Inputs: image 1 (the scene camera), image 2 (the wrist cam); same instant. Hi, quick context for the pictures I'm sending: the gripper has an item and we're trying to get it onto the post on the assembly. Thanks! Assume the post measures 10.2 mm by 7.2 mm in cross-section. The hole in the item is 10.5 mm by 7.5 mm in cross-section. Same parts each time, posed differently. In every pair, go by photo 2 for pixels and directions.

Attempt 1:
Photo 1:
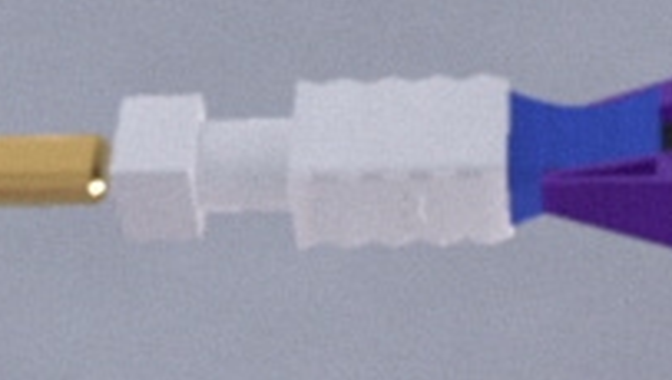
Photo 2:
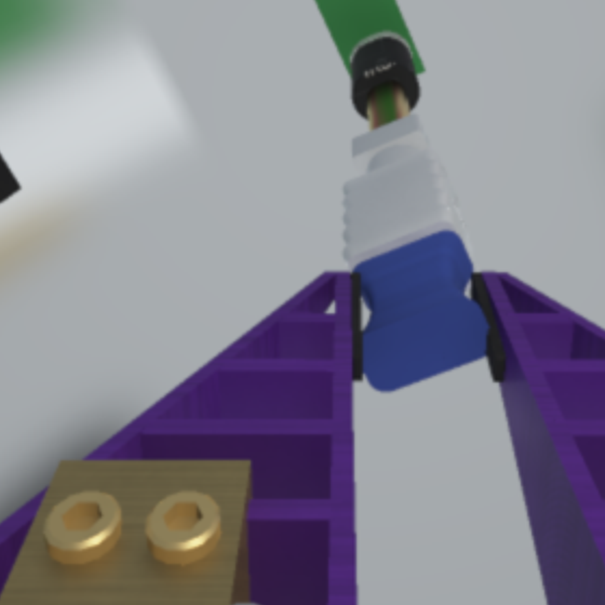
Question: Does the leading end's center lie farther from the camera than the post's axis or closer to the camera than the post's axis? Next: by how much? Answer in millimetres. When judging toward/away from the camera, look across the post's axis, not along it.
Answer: 0.1 mm farther

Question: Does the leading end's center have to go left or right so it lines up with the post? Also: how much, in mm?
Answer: 0.0 mm

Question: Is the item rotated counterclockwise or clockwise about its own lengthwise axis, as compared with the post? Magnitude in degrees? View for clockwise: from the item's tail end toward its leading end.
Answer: 0.0 degrees
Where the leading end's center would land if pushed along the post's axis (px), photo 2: (393, 146)
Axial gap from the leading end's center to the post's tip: 2.1 mm

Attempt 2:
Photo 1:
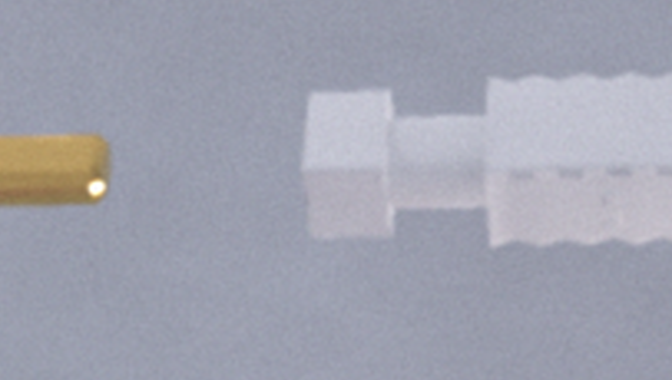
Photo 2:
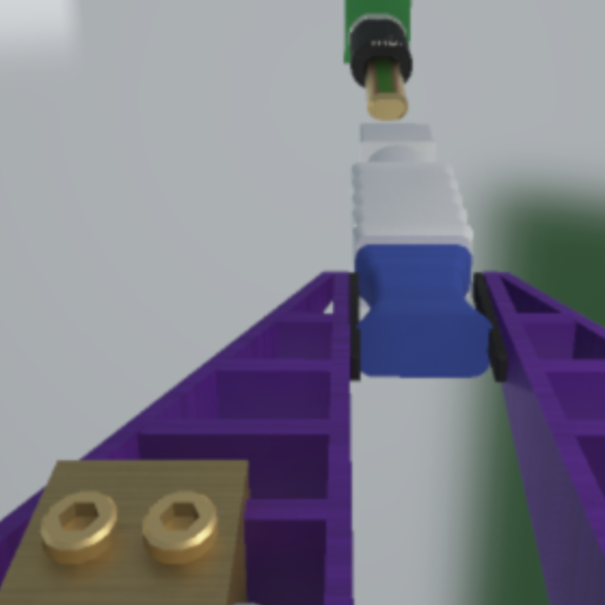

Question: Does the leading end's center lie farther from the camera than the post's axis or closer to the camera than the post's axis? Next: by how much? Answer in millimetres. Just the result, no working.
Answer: 0.0 mm

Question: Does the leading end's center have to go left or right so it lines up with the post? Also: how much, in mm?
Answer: 0.0 mm

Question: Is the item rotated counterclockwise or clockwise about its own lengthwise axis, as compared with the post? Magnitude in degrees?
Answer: 0.0 degrees
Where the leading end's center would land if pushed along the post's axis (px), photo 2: (388, 108)
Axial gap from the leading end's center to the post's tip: 26.9 mm

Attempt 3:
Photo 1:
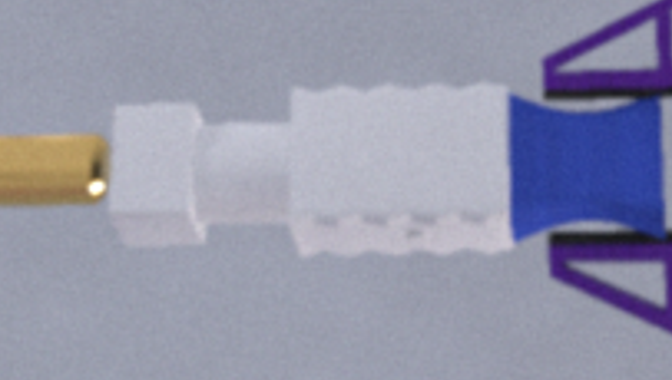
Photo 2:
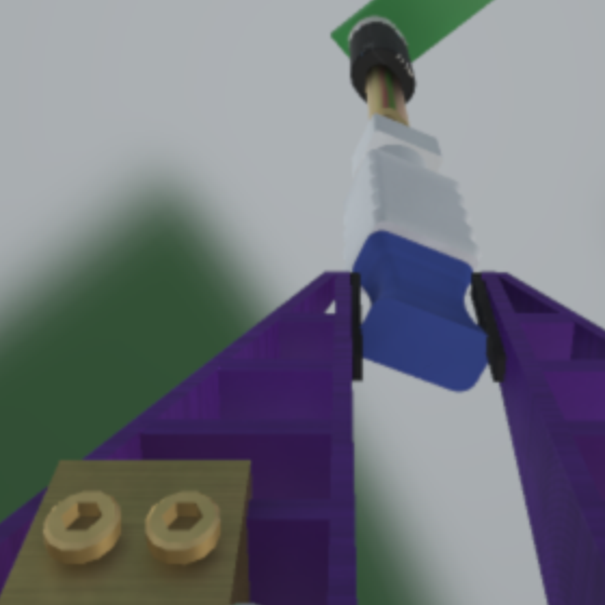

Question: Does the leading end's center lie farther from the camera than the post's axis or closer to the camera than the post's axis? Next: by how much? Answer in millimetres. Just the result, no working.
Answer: 3.7 mm farther

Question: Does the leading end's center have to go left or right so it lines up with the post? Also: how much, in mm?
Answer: 0.2 mm left

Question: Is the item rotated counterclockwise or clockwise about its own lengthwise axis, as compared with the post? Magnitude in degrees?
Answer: 27.2 degrees counterclockwise
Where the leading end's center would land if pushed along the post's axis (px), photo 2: (393, 145)
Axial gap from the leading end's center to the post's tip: 2.4 mm
